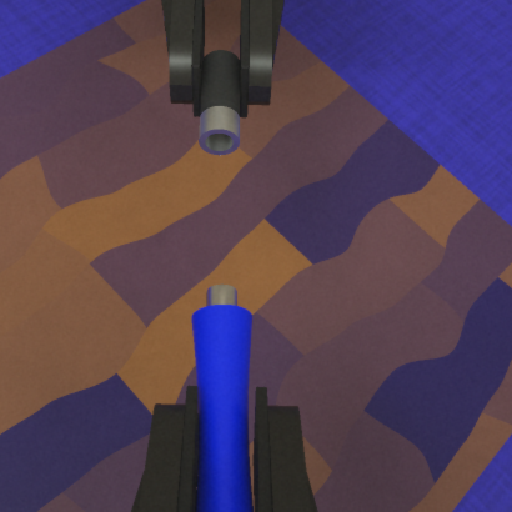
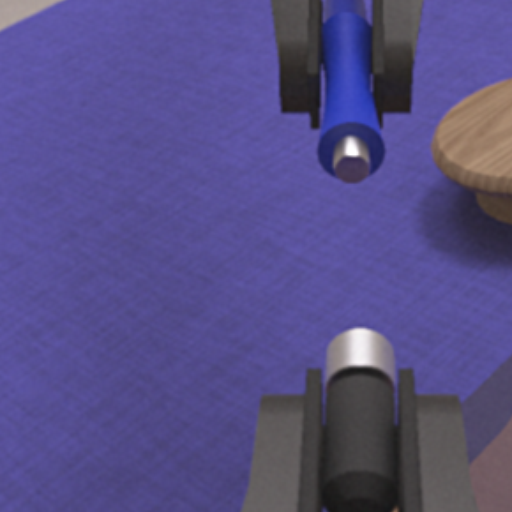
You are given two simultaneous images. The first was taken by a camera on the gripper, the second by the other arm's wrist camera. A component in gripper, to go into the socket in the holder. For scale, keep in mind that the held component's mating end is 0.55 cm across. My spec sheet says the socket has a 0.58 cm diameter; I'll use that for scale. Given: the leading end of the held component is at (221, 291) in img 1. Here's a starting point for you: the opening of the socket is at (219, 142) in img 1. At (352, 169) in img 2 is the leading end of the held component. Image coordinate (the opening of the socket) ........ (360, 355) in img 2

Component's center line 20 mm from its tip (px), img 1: (223, 399)
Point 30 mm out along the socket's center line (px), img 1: (215, 266)
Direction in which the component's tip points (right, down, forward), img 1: [-0.02, -0.84, 0.54]
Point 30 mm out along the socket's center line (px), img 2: (360, 216)
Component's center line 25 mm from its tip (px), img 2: (348, 93)
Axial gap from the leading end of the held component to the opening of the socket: 37 mm
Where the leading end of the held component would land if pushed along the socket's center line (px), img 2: (350, 332)
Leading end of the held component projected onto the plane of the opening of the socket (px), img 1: (225, 130)
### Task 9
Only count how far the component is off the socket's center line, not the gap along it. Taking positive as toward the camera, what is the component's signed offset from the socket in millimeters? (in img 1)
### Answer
+4 mm
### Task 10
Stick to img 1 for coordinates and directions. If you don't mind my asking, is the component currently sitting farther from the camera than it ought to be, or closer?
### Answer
closer
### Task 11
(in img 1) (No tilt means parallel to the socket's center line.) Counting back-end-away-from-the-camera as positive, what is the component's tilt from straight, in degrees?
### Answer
2 degrees
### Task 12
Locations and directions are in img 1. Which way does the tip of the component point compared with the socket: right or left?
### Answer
Left
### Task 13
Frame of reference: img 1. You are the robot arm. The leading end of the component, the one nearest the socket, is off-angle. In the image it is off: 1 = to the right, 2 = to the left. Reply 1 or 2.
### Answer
2
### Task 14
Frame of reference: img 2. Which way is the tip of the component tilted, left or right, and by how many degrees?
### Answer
Right, 2 degrees
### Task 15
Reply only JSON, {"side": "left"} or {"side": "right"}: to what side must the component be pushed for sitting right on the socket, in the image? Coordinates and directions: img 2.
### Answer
{"side": "right"}
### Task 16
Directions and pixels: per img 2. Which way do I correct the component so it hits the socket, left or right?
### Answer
right
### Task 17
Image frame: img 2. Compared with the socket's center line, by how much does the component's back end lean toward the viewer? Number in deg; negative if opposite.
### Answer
-2
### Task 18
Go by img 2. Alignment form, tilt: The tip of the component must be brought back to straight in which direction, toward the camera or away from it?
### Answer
The tip must be brought back 2° away from the camera.
